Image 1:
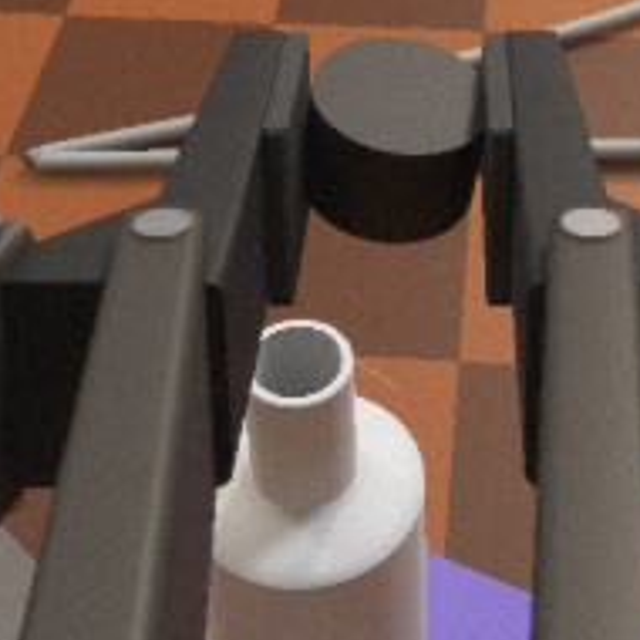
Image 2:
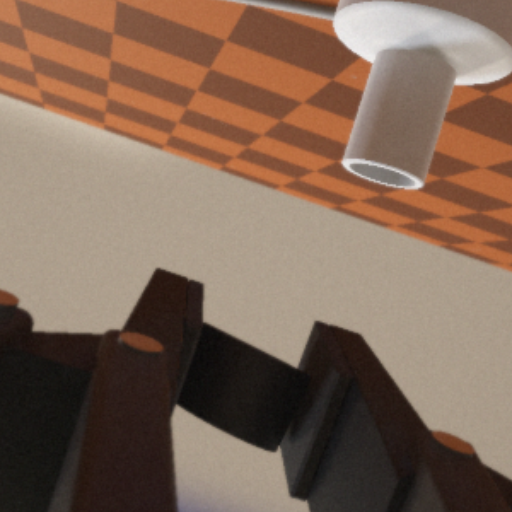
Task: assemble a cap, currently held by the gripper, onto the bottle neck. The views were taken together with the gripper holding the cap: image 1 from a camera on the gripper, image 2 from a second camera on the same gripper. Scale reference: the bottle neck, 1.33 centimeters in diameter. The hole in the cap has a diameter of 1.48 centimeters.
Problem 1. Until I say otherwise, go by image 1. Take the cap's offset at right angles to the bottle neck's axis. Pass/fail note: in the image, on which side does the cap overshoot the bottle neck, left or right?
Right

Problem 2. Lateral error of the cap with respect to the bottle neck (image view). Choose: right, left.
Right

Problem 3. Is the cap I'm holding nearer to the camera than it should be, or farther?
It's nearer than it should be.

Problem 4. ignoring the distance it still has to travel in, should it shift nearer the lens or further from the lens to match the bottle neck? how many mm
further from the lens, 5.3 mm

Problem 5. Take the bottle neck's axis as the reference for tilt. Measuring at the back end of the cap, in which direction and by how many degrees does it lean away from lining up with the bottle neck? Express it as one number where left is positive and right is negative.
-9°
